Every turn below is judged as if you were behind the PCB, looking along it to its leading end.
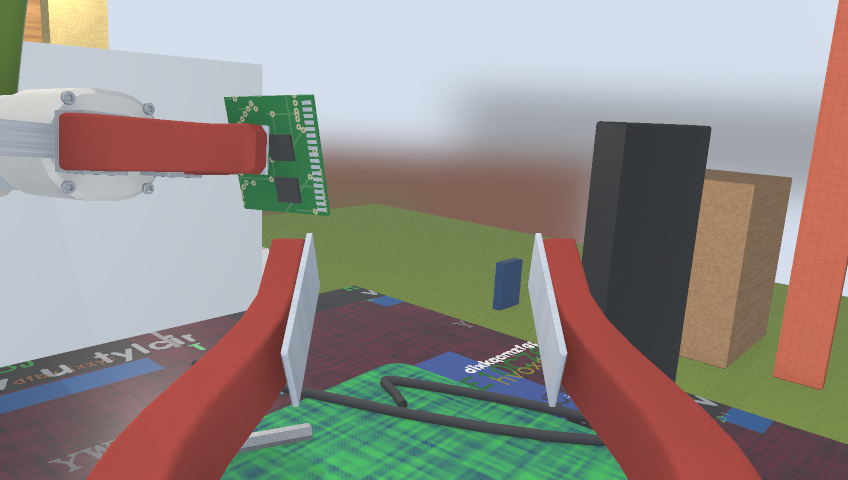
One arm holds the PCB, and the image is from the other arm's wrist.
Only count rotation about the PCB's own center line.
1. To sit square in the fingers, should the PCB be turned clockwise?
no
